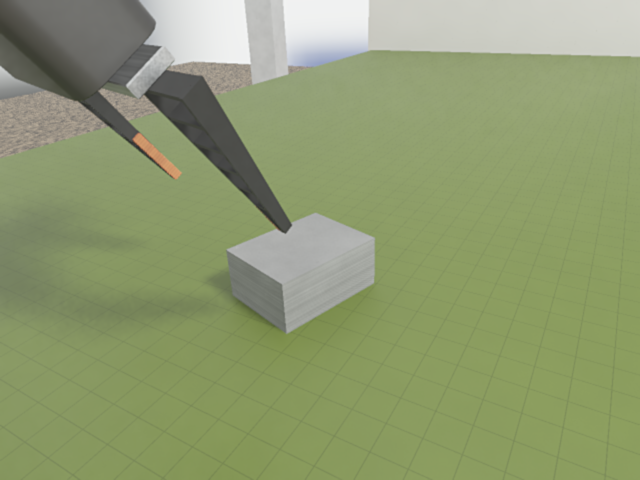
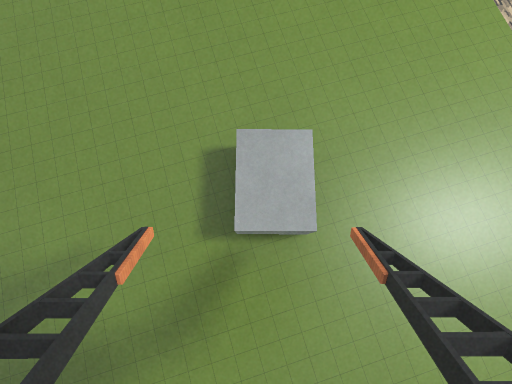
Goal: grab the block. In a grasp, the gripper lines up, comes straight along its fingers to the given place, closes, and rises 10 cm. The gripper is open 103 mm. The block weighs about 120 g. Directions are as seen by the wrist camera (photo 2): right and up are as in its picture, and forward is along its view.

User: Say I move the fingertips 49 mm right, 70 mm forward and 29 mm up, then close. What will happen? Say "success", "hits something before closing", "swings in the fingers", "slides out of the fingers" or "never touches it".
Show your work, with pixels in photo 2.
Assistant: Open fingertips: (250, 181) and (380, 181)
Their height above the table: 11 mm
Way in: a finger hits the block at (243, 198).
Answer: hits something before closing
